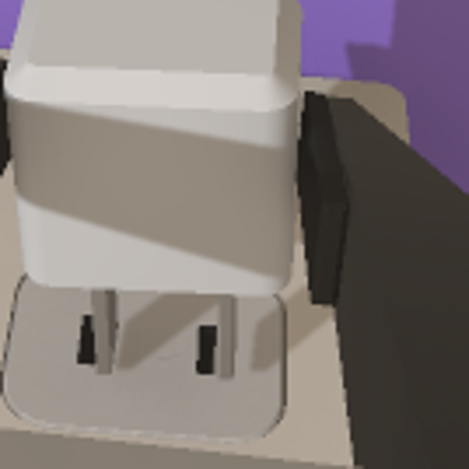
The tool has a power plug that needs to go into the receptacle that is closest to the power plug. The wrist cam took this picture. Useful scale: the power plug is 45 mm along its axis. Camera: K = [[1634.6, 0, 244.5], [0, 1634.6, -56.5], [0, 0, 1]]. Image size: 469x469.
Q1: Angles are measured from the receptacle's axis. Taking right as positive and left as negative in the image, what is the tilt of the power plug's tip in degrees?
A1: 5°

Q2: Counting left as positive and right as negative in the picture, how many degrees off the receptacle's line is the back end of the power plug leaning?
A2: 5°

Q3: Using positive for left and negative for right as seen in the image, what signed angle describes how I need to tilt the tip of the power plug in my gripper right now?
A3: 5°

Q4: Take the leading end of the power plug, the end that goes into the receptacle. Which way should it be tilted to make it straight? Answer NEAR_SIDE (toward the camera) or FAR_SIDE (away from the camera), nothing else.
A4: NEAR_SIDE

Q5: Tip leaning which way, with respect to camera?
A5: Away from the camera.

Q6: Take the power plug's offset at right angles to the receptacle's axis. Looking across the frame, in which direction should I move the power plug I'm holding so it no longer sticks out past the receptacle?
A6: To the left.

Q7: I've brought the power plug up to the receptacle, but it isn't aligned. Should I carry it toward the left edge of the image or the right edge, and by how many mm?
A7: The left edge, 2.2 mm

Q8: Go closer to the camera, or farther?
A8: Farther.

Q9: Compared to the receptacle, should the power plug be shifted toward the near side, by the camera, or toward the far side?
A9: Toward the far side, 2.8 mm.
